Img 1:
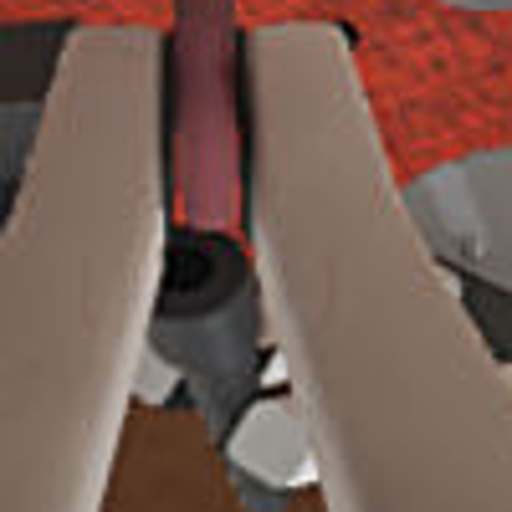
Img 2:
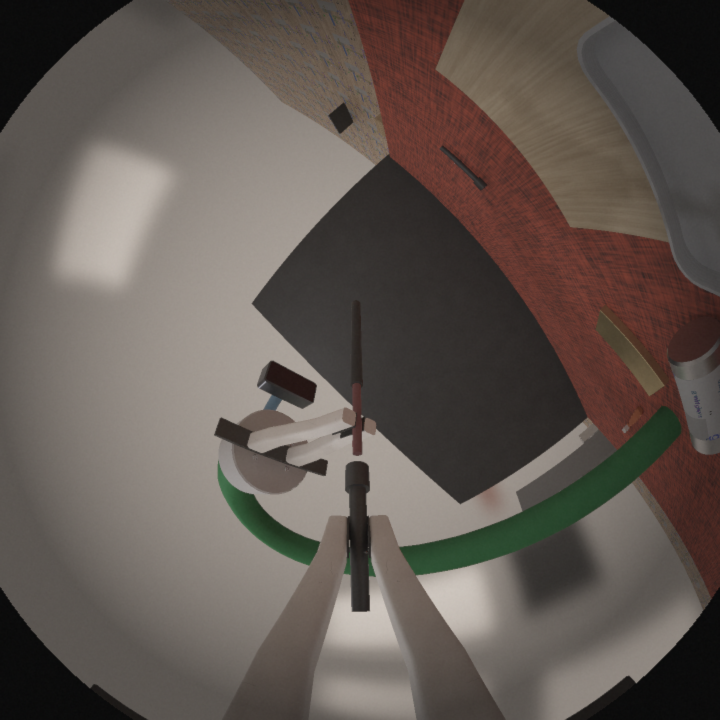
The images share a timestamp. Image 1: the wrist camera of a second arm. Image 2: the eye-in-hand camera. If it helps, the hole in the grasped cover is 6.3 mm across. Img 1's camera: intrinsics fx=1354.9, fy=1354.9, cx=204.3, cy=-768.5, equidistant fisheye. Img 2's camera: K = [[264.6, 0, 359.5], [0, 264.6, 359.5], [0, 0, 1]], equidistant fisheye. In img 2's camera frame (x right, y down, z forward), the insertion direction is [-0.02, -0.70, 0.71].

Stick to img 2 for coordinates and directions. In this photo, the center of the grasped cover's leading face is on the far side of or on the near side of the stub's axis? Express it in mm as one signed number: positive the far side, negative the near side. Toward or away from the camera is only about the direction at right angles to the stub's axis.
+4.2

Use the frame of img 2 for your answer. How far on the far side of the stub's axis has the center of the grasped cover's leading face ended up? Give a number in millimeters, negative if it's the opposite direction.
+4.2

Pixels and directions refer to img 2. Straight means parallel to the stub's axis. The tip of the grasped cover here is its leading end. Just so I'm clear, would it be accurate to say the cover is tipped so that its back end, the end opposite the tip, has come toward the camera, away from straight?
Yes

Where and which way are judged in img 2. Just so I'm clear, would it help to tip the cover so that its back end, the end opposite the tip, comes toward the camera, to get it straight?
No
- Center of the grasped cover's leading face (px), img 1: (185, 269)
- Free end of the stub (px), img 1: (209, 211)
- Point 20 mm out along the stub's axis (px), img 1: (211, 313)
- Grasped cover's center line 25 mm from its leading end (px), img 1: (216, 359)
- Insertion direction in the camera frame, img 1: [-0.02, -0.99, -0.15]
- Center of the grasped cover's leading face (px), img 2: (357, 467)
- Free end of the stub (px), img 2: (357, 453)
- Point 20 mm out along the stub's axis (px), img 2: (357, 486)
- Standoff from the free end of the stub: 6.6 mm
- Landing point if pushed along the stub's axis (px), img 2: (357, 456)
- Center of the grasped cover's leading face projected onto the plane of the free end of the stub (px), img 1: (183, 234)
